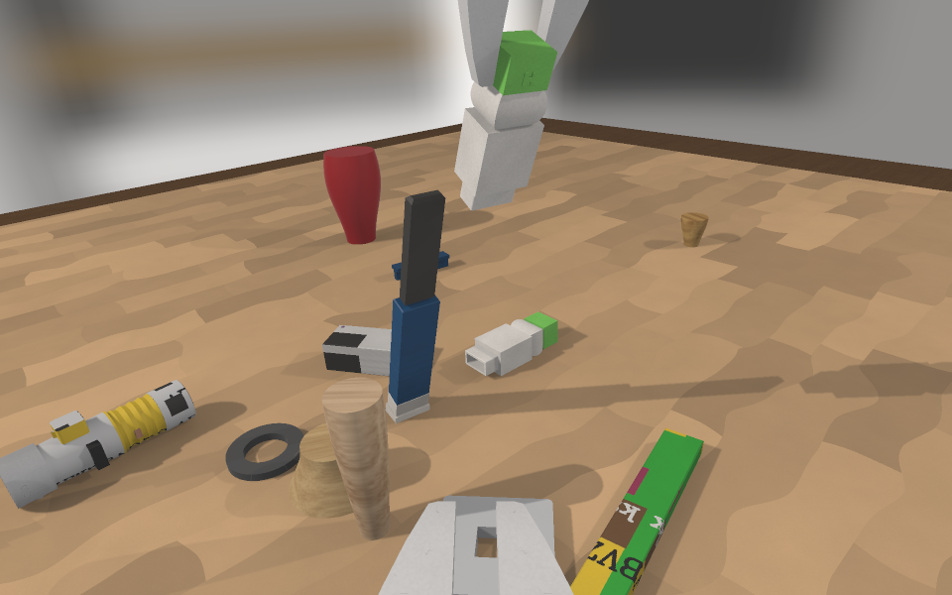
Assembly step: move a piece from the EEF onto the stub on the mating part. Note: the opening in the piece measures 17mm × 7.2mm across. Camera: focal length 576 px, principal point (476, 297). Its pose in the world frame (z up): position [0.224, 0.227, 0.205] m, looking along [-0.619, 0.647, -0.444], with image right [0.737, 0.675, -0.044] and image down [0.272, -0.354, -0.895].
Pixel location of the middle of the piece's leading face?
(486, 199)
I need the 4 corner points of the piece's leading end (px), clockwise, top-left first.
(459, 196), (500, 187), (512, 202), (471, 211)
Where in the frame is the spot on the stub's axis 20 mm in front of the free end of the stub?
(429, 151)
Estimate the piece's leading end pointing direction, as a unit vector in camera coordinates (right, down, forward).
[-0.17, 0.67, 0.72]
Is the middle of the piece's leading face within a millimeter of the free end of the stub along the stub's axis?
Yes
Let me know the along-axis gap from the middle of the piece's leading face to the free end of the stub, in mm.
0.6 mm
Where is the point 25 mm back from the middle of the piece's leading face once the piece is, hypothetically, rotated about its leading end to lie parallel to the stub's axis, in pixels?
(495, 145)
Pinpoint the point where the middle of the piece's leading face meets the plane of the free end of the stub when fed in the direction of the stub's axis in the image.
(485, 200)
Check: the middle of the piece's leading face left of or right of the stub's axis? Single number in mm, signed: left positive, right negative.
-25.3
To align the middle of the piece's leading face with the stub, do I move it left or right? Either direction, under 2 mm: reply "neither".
Left
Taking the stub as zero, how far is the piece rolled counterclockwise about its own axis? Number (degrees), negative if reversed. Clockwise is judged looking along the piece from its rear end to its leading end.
-2
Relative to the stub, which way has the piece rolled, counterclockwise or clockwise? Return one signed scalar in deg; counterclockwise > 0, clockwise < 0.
-2
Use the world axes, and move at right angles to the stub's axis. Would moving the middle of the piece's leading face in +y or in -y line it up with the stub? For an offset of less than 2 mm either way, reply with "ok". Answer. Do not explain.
-y
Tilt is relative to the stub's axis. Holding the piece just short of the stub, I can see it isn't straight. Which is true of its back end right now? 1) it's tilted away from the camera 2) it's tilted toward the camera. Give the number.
2
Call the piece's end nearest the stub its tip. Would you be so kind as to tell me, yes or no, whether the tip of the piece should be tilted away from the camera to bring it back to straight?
No
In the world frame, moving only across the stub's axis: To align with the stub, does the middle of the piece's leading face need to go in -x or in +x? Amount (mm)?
-x, 17.4 mm
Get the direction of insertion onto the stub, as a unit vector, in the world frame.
[-0.31, 0.09, -0.95]
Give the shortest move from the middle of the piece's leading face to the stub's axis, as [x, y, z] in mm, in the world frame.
[-17.4, -18.0, 4.1]
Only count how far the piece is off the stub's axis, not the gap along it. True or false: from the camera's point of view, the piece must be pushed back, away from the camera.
False
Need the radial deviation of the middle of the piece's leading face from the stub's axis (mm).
25.4 mm
